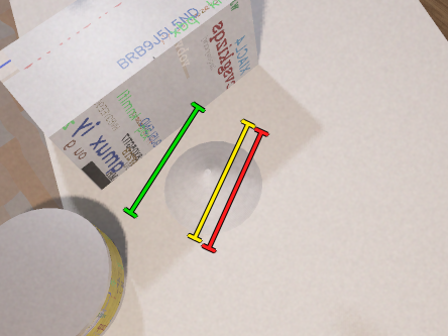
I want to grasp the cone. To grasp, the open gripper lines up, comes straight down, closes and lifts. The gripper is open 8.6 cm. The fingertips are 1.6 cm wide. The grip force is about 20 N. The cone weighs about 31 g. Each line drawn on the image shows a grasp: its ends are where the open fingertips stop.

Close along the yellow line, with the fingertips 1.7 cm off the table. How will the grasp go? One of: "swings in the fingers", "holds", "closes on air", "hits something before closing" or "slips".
slips
